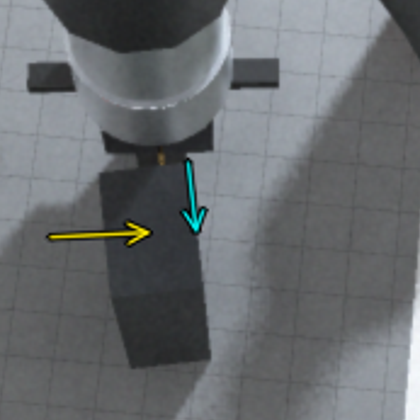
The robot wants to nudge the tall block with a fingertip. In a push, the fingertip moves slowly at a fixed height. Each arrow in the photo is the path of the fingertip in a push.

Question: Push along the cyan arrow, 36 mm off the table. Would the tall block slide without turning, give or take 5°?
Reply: No

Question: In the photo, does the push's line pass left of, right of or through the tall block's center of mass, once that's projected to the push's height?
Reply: Right of it

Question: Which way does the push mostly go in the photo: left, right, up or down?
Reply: down

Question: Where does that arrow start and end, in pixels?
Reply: From (188, 162) to (196, 230)
